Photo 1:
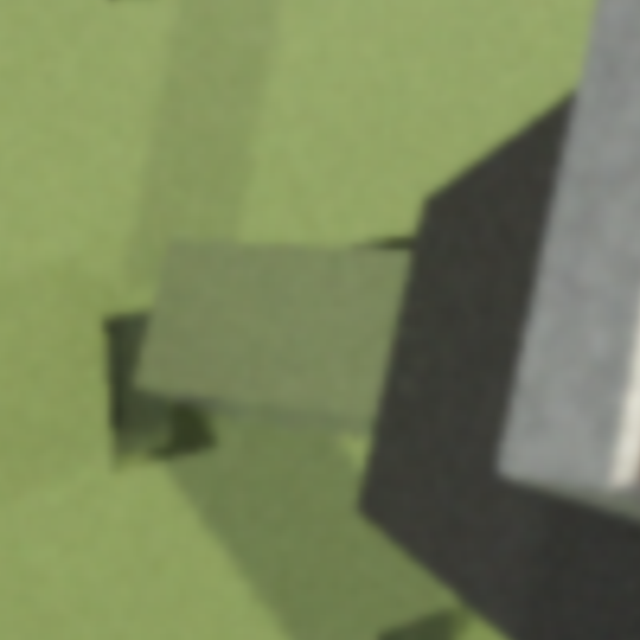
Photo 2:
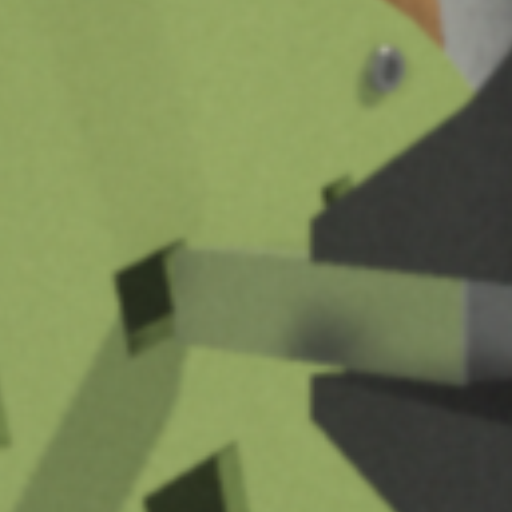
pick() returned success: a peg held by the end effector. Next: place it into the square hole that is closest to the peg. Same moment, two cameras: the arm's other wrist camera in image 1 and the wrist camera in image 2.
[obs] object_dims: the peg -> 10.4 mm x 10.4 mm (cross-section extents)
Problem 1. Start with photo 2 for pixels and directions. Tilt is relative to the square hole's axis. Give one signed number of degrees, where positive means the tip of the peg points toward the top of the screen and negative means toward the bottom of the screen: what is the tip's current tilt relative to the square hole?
-8

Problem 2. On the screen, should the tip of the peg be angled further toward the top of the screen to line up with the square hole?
Yes

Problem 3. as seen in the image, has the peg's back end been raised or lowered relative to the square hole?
it's been raised.

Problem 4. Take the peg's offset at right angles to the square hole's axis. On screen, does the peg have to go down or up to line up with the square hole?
Down

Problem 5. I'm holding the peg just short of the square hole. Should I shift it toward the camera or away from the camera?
I should shift it toward the camera.

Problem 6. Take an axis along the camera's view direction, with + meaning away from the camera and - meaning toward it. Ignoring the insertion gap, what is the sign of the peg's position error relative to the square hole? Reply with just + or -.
+

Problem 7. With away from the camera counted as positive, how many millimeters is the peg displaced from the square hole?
3.0 mm

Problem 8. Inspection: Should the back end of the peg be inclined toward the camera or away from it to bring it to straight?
The back end should be inclined 7° away from the camera.

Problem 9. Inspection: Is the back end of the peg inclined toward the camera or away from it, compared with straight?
The back end is inclined 7° toward the camera.

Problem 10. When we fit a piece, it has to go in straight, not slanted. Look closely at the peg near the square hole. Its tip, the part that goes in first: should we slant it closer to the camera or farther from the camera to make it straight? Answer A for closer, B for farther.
A

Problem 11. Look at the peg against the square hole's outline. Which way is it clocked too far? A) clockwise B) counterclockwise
A

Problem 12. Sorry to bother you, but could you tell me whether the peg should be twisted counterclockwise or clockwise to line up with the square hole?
Counterclockwise
